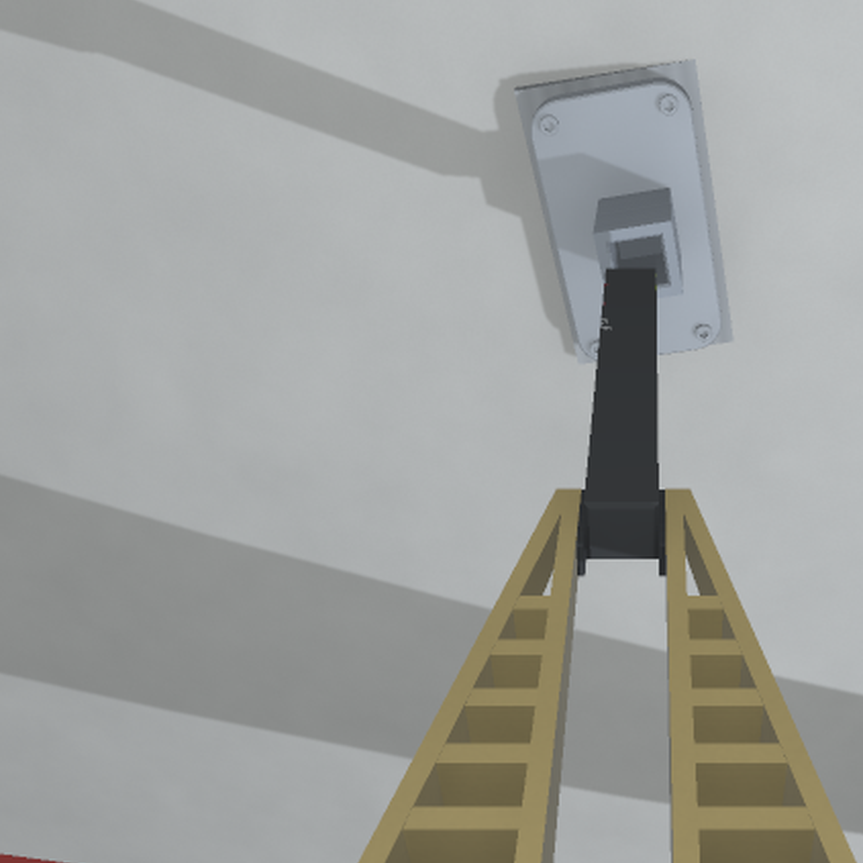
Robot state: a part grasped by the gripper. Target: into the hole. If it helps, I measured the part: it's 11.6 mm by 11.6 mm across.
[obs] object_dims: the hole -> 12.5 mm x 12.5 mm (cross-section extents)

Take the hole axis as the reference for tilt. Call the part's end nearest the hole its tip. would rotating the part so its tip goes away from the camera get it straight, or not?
yes
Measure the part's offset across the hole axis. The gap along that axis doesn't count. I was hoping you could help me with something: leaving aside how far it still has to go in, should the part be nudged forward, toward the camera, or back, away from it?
forward
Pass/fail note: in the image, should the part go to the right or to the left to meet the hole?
To the right
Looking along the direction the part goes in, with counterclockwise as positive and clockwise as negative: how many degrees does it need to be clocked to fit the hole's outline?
10°
